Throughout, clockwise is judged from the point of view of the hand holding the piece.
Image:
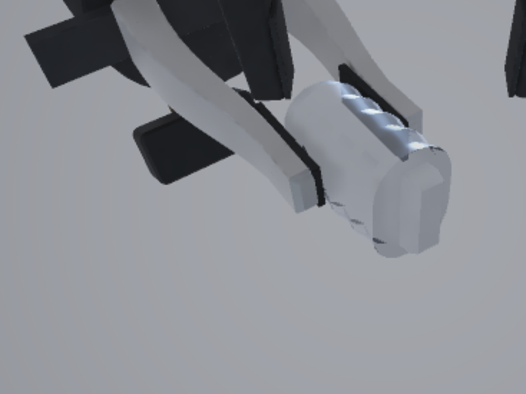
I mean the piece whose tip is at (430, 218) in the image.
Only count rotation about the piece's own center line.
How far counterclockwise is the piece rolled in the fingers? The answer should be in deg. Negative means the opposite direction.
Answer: +9
